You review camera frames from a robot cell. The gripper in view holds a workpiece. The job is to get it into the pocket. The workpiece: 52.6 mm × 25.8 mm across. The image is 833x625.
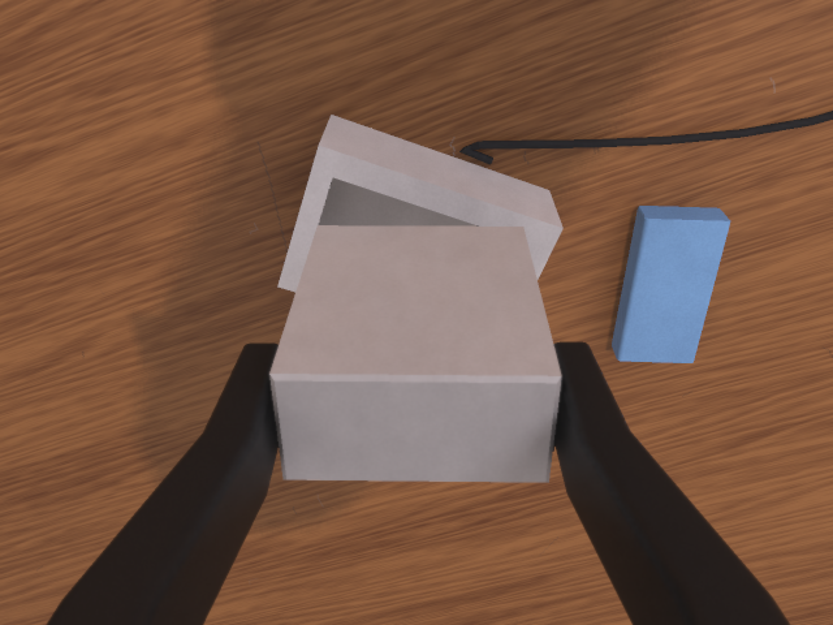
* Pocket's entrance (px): [414, 258]
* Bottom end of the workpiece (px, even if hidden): [420, 269]
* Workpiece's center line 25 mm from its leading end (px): [418, 318]
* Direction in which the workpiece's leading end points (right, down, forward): [0.02, -0.51, 0.86]
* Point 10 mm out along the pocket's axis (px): [413, 274]
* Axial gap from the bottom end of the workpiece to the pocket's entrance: 20.1 mm
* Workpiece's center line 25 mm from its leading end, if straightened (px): [418, 318]
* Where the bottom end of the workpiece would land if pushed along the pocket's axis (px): [421, 237]

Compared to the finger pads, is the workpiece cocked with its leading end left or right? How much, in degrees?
1.2° right

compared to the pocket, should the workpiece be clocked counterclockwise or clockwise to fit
clockwise

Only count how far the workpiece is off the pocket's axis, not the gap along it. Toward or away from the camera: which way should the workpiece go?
Away from the camera

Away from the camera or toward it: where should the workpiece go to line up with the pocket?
Away from it

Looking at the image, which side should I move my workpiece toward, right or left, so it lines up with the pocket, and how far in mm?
Left, 1.8 mm

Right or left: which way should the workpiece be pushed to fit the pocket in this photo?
It should be pushed to the left.
